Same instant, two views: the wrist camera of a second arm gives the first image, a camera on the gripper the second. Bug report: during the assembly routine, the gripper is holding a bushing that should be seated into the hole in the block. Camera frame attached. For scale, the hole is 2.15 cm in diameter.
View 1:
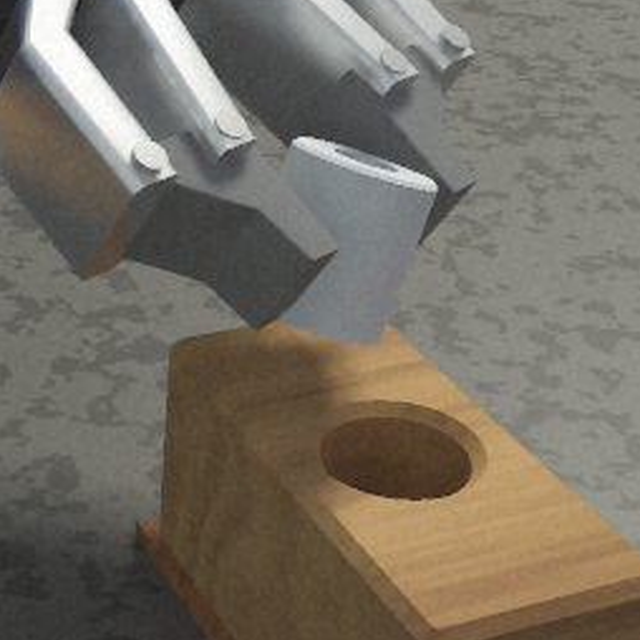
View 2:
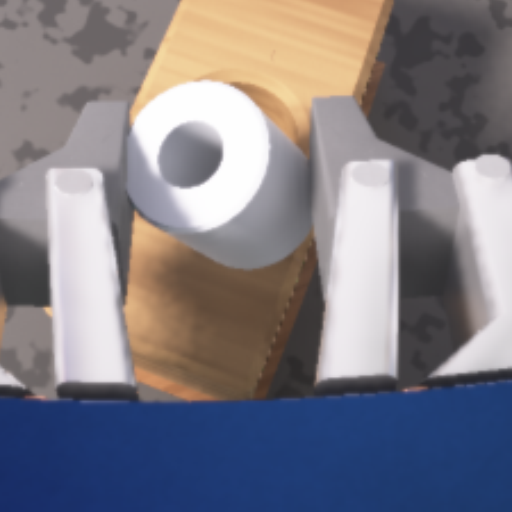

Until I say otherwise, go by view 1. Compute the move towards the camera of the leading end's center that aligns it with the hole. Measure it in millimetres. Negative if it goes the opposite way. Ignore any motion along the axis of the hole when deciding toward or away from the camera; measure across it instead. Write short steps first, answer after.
View 1: leading end at (310,316), hole at (396,447)
View 2: leading end at (251,201), hole at (236,135)
Let g be the gap along the axis, d the offset away from view 1's camera, and s the offset to the right in view 1
s ≈ -14.4 mm
In view 1 it looks 16.5 mm out along the axis: 0.84 g + 0.55 d + 0.02 s = 16.5
In view 2 it looks 2.5 mm across the axis (right is positive): -0.8 d - 0.59 s = 2.5
Solving: g = 15.1 mm, d = 7.5 mm
So: +7.5

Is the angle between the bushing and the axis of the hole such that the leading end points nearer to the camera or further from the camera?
nearer

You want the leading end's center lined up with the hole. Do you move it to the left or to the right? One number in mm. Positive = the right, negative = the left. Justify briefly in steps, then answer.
Leading end at (310,316), hole at (396,447)
Gap along the axis ≈ 15.1 mm
Pushed straight in, it lands at (300,406)
Its miss has a component of 101.1 px to the left
Scale that way ≈ 7.03 px/mm
Offset = 101.1 / 7.03 = 14.4 mm
So: +14.4
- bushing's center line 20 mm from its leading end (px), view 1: (358,182)
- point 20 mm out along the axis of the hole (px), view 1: (415,324)
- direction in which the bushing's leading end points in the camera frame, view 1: [-0.29, 0.91, 0.30]
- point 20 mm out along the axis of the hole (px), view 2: (236,90)
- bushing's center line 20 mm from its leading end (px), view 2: (199,161)
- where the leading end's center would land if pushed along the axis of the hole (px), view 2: (249,226)

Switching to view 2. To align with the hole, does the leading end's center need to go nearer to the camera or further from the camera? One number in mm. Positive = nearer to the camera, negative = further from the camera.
-15.9

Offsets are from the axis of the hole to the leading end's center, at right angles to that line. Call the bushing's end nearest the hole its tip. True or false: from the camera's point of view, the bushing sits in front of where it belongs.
True
